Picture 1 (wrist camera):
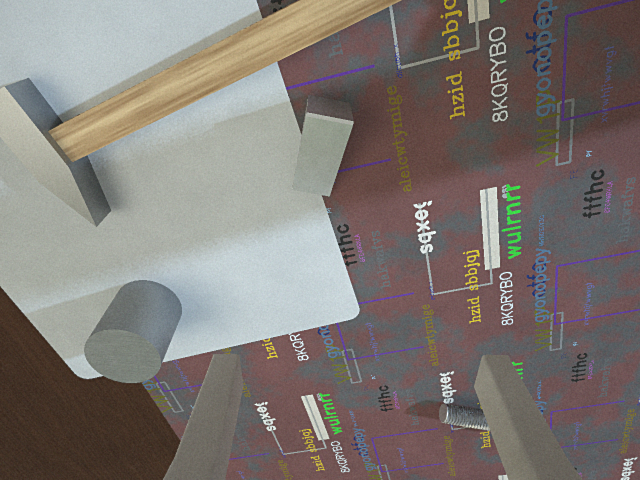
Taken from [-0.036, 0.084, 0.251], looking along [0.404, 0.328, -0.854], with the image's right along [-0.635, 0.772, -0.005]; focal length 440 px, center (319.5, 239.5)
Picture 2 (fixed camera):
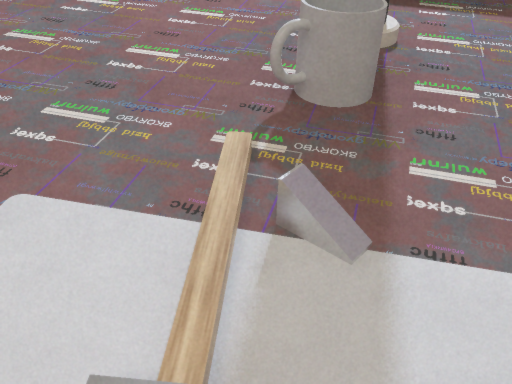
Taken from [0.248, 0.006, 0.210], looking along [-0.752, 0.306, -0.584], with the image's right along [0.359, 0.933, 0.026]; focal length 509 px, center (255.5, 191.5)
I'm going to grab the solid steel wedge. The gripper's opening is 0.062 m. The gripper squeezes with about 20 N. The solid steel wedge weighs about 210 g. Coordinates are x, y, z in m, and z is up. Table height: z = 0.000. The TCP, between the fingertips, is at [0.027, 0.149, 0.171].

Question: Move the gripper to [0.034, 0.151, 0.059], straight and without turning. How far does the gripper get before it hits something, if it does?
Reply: All the way

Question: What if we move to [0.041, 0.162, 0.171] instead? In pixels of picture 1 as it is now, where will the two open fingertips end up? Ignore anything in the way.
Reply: [252, 416] and [470, 417]
